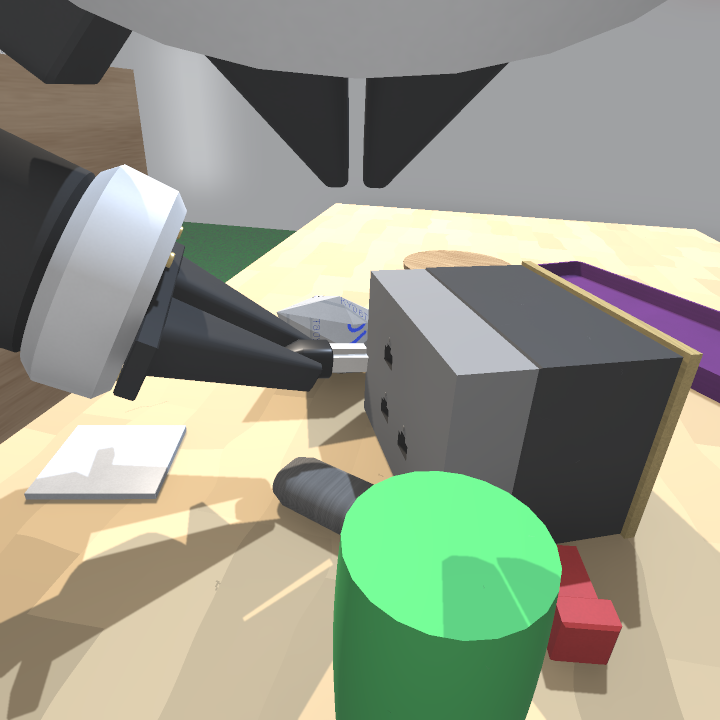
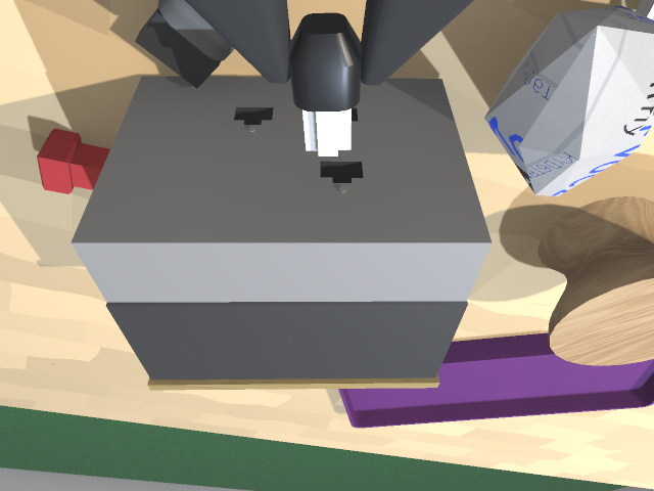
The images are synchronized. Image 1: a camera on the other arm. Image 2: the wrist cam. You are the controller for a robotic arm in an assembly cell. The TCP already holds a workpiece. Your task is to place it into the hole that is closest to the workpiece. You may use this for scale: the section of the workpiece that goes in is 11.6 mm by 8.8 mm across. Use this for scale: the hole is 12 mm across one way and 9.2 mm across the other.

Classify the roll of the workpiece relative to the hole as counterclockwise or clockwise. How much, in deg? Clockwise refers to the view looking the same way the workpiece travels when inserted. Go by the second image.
clockwise, 1 degree
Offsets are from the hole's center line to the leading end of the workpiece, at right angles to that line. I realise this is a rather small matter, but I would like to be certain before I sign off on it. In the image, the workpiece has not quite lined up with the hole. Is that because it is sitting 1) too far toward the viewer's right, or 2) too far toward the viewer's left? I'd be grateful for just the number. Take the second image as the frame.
2
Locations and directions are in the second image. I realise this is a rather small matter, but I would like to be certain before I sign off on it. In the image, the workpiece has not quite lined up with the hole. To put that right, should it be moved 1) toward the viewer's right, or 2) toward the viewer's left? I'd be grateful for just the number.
1
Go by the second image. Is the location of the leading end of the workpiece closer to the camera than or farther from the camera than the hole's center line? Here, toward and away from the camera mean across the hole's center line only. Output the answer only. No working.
closer
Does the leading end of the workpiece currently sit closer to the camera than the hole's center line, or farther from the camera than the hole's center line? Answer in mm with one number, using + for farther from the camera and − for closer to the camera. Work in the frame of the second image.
-2.9
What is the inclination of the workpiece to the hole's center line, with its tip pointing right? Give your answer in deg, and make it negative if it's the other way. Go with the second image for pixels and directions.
3
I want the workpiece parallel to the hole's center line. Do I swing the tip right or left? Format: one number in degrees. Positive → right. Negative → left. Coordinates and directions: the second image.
-3
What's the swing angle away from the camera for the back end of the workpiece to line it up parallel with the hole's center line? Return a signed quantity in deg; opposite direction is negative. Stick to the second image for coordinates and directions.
5
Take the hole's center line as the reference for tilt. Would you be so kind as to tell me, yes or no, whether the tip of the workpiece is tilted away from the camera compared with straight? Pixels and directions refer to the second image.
Yes
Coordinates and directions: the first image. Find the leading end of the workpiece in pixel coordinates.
[364, 358]
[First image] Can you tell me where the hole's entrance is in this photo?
[388, 357]
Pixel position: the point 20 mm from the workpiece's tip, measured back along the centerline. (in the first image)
[316, 358]
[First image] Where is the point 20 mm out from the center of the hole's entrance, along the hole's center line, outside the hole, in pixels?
[342, 360]
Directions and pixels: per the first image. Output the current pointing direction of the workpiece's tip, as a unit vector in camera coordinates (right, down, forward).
[0.96, -0.02, 0.29]
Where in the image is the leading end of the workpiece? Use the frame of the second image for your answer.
[328, 142]
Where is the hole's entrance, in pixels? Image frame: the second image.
[341, 169]
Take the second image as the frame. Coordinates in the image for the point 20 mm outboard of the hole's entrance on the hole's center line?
[344, 109]
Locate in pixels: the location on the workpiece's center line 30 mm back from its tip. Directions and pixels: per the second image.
[324, 35]
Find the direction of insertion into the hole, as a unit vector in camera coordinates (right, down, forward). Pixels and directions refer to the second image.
[-0.02, 0.64, 0.77]
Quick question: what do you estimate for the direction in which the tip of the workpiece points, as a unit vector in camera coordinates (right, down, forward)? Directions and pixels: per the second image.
[0.03, 0.58, 0.82]
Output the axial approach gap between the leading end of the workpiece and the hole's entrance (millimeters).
11.7 mm
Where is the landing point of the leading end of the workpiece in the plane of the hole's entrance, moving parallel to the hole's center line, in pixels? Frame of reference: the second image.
[327, 175]
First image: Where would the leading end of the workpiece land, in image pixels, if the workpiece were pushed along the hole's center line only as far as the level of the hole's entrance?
[391, 356]
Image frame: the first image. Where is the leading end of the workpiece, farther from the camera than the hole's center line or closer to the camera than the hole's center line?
closer
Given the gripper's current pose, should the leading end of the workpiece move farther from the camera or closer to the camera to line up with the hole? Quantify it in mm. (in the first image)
farther, 4.8 mm
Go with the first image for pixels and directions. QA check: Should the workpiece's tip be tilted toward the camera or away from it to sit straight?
The tip should be tilted 5° toward the camera.
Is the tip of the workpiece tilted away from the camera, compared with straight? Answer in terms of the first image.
Yes
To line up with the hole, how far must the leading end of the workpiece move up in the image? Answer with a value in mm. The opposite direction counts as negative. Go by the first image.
-0.6
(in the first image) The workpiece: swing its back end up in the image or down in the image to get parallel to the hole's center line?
down
